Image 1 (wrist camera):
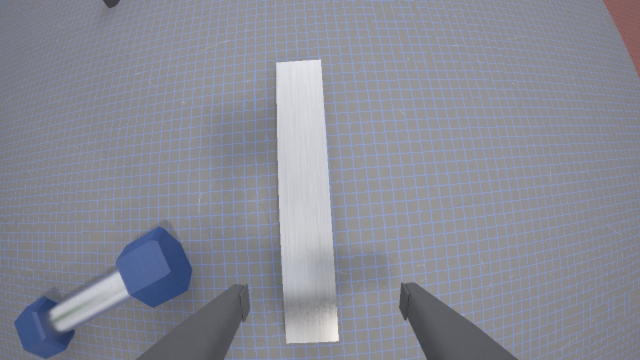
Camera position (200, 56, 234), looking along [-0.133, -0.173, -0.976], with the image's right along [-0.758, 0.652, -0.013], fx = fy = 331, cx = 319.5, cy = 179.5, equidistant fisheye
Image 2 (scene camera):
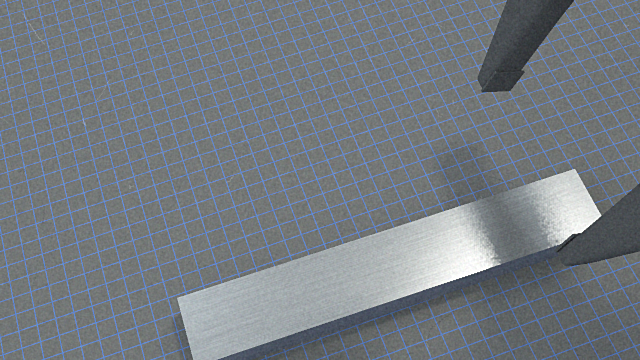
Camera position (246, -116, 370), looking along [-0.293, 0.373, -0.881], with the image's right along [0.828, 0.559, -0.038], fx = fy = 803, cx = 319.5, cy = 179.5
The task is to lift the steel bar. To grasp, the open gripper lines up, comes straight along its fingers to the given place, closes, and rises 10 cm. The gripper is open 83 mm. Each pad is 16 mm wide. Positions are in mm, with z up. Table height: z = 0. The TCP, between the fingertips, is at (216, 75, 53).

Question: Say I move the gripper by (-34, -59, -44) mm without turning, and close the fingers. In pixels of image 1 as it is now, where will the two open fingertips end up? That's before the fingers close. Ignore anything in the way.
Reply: (247, 192) and (366, 191)

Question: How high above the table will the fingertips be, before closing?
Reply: 10 mm

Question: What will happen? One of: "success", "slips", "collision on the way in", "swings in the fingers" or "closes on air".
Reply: success

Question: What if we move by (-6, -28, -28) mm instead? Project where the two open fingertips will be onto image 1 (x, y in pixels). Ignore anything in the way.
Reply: (238, 251) and (368, 251)

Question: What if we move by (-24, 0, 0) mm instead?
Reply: (281, 270) and (430, 266)

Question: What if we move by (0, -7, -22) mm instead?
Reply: (249, 283) and (384, 282)

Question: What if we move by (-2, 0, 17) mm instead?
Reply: (243, 298) and (410, 297)

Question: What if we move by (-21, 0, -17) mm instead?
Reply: (281, 271) and (418, 268)

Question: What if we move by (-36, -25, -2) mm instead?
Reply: (270, 221) and (416, 219)
